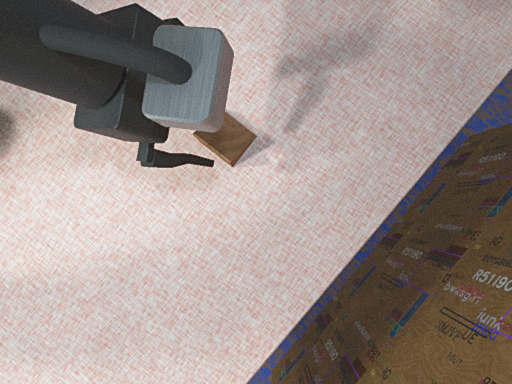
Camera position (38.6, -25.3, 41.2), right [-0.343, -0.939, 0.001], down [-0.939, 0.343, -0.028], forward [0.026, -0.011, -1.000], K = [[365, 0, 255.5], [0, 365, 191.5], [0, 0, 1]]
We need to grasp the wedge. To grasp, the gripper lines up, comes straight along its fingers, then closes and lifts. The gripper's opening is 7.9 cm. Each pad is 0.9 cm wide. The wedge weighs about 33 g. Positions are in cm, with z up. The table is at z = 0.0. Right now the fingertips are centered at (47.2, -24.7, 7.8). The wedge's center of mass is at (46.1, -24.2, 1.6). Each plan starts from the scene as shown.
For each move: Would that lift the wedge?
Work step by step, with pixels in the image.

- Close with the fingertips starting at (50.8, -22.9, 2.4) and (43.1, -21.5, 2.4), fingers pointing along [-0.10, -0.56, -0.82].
Open fingertips: (195, 103) and (208, 175)
Their height above the table: 2.4 cm
Way in: clear.
The fingers overlap it by 1.6 cm from their tips.
They meet a corner or a slope.
That's too steep for friction to hold.
Answer: No

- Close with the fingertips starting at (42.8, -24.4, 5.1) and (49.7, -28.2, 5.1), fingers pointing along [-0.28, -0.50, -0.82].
Open fingertips: (232, 166) and (245, 88)
Their height above the table: 5.1 cm
Way in: clear.
Between the pads: nothing. They close 0.2 cm short of it.
Answer: No
